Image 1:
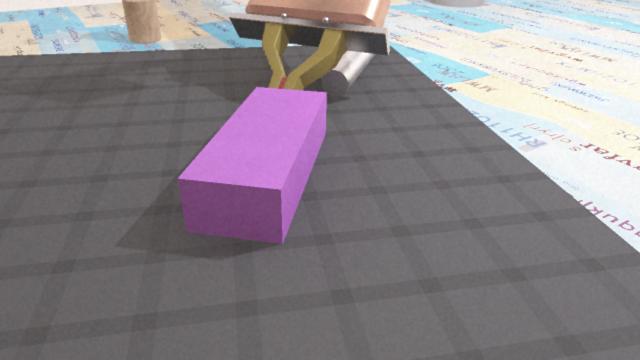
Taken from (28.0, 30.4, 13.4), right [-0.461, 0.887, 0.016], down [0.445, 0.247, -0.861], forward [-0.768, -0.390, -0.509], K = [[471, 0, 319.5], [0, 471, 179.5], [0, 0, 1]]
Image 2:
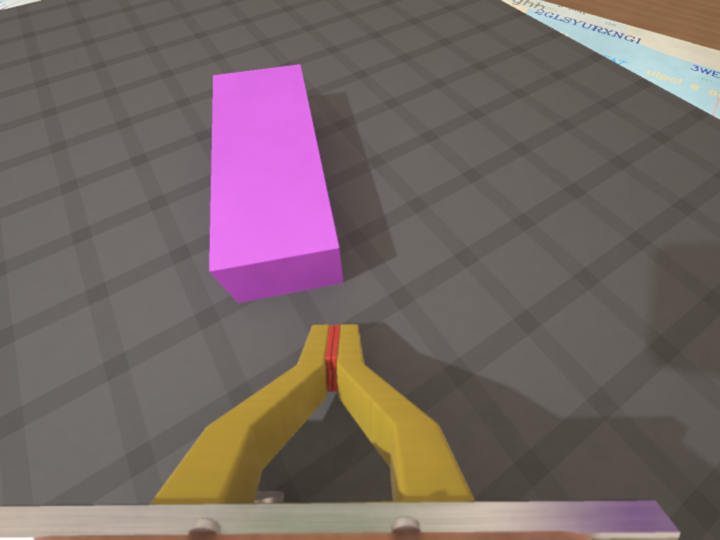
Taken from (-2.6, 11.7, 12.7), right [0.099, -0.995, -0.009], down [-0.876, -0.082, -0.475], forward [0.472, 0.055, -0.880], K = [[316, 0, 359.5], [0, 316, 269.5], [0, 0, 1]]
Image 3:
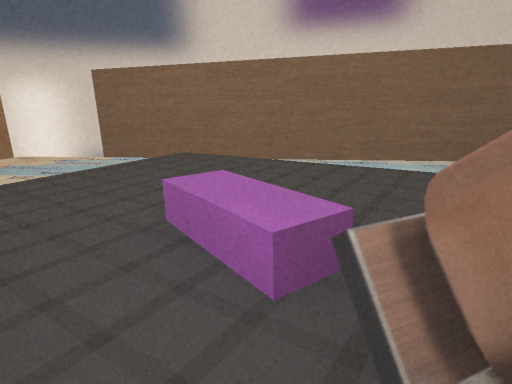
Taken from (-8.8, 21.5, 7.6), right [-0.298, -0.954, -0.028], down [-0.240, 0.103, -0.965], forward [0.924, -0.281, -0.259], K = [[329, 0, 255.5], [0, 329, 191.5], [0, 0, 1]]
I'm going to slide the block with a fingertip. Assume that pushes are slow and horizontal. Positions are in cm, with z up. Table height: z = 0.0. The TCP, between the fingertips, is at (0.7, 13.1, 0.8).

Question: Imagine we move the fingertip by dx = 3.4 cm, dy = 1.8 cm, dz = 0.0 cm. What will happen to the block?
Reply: It slides along with almost no turn.
